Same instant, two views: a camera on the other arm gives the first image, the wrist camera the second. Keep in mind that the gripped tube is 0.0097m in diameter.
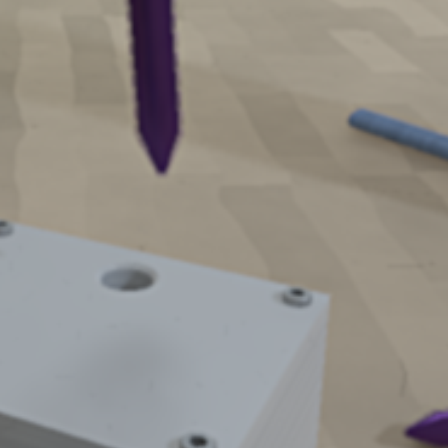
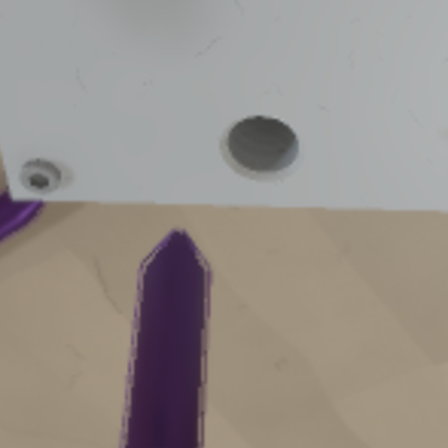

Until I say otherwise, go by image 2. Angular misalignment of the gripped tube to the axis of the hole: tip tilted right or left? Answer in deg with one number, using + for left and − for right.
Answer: 5

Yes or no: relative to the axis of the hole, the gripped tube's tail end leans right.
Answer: yes

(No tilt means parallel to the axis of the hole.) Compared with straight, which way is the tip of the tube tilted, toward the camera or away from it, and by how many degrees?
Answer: Away from the camera, 2°

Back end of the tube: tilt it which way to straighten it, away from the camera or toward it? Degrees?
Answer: Away from the camera, 2°

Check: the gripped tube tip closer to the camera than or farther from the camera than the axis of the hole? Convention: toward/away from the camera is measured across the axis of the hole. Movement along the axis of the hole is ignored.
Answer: closer

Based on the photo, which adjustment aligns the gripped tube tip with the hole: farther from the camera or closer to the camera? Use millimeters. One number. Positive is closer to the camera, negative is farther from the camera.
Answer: -2.1
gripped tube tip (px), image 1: x=162, y=174
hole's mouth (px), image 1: x=127, y=276
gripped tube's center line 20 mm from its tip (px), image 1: x=155, y=79
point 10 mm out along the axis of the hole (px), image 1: x=128, y=234
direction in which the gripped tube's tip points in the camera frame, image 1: [0.09, 0.96, 0.28]
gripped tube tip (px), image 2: x=178, y=233
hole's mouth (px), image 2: x=262, y=148
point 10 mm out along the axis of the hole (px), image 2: x=256, y=186
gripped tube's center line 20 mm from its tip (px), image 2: x=171, y=329
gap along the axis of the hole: 26.9 mm
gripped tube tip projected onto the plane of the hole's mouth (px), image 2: x=203, y=125
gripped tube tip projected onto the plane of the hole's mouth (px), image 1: x=157, y=294

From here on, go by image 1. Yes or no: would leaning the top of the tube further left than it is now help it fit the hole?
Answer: no

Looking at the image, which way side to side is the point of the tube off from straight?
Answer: Right
